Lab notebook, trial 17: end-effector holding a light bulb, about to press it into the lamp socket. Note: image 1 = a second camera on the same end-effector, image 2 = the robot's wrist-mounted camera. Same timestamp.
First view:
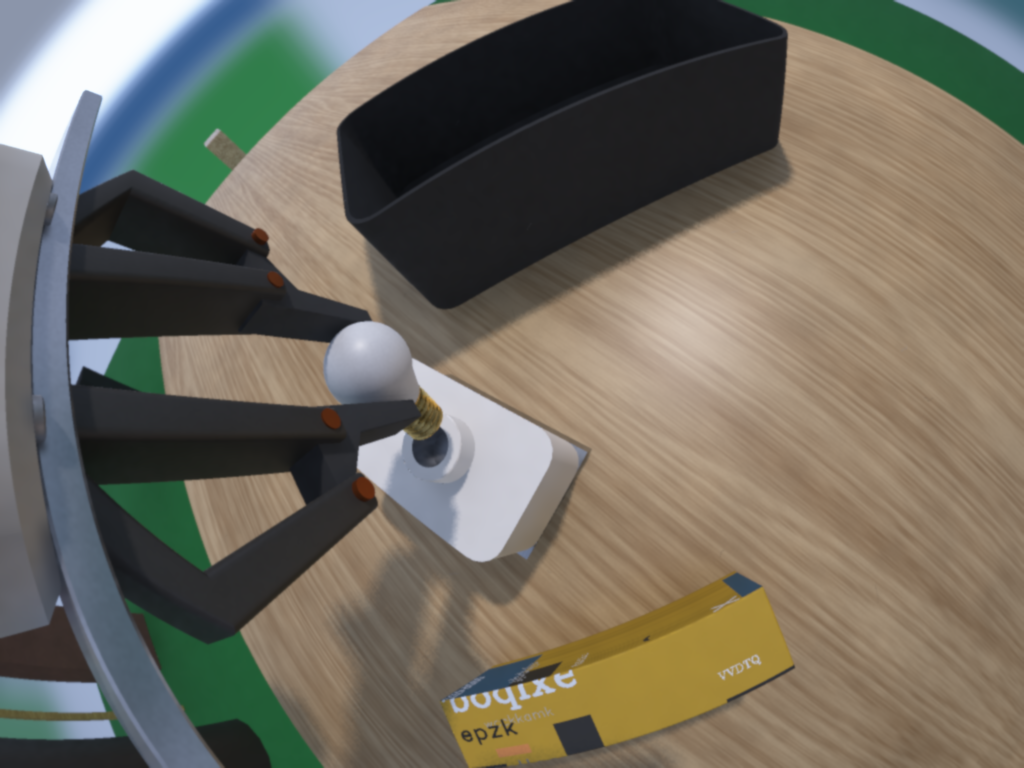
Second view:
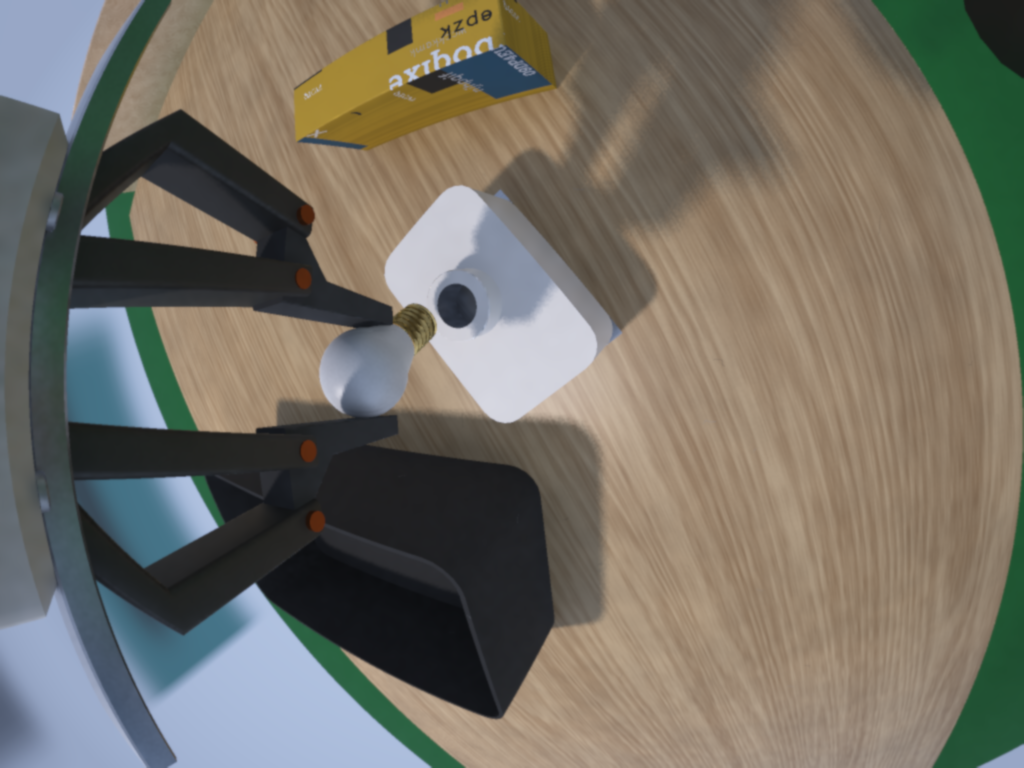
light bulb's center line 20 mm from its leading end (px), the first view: (388, 387)
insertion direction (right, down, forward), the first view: [0.38, 0.27, 0.89]
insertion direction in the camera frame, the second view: [0.36, -0.27, 0.89]
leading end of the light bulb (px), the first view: (426, 422)
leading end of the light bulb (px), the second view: (420, 321)
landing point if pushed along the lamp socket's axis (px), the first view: (444, 428)
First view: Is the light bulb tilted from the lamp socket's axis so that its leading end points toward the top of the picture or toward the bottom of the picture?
down
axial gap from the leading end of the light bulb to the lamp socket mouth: 11 mm
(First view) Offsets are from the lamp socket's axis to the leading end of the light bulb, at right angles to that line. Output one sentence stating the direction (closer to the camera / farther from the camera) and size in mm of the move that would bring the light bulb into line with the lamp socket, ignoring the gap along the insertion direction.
Move it 4 mm farther from the camera.
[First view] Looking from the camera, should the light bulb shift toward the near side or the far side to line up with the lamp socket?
Far side
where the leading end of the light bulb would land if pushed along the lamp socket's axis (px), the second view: (438, 316)
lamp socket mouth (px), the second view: (456, 306)
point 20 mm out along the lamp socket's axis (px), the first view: (394, 436)
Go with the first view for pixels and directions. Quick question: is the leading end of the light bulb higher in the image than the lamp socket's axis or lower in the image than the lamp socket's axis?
higher
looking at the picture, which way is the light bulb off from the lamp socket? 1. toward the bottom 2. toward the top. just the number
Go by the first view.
2
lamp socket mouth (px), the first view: (429, 445)
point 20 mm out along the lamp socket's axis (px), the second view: (424, 313)
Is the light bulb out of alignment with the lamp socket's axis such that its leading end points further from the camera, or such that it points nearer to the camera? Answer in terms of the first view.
nearer
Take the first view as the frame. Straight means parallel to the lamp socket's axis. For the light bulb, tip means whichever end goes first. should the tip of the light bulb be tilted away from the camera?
yes
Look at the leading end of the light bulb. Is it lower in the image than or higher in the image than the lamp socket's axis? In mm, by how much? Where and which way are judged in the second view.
2 mm lower
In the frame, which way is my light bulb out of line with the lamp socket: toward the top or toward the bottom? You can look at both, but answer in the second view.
bottom
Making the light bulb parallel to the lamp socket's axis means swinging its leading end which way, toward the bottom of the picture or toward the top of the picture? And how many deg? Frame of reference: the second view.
19° down
